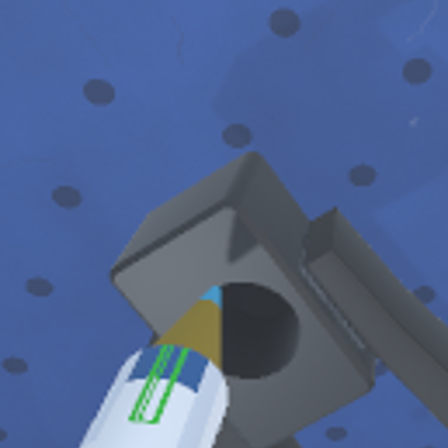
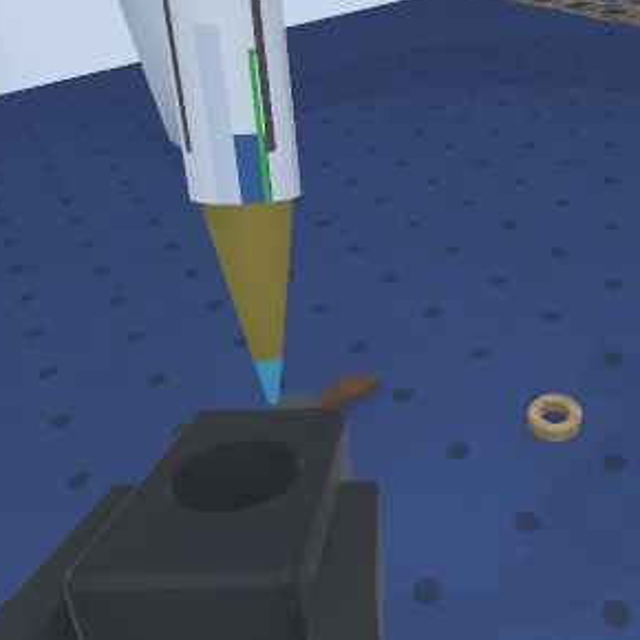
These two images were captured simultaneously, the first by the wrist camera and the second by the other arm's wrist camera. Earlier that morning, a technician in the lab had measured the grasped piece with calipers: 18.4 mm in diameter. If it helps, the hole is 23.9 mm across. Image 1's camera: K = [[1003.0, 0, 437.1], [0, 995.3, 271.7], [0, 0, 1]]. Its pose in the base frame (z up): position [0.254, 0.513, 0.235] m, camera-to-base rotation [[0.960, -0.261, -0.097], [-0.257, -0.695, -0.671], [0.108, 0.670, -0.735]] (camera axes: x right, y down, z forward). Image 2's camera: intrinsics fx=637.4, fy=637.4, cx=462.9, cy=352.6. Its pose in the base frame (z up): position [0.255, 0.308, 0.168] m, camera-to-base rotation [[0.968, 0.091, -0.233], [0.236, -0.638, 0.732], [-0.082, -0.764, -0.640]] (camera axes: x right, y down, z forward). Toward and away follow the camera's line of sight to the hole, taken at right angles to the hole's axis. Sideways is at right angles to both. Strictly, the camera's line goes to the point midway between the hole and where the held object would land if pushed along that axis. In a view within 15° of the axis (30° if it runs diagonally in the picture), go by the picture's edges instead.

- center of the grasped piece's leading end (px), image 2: x=273, y=402
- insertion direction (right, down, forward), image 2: [0.00, 0.93, 0.38]
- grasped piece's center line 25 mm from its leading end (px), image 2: x=257, y=279
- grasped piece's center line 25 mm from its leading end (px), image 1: x=190, y=349
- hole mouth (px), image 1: x=245, y=331
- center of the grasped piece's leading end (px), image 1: x=215, y=289

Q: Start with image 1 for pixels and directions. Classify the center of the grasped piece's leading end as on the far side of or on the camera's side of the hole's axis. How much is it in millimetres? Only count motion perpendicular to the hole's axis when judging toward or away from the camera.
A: 11.3 mm to the camera's side

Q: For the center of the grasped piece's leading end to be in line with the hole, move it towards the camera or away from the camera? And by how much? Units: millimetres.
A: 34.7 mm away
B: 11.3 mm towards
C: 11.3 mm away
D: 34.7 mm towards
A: C
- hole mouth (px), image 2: x=237, y=472
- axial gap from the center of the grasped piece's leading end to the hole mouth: 7.4 mm

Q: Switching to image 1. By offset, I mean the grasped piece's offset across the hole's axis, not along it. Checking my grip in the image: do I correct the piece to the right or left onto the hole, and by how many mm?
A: Right, 8.8 mm
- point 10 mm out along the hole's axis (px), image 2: x=229, y=424
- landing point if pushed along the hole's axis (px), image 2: x=277, y=435
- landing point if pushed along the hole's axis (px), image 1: x=222, y=274
